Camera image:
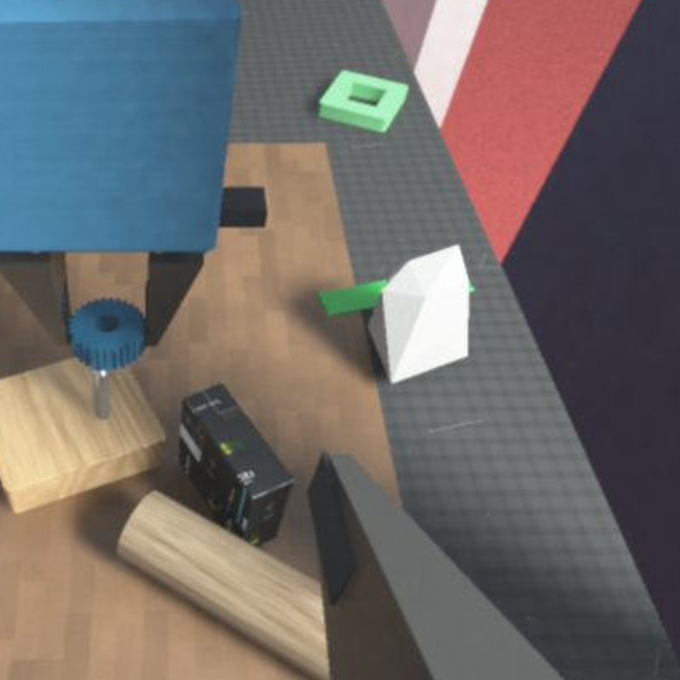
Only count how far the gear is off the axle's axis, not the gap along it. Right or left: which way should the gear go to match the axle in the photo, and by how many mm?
Left, 3.7 mm
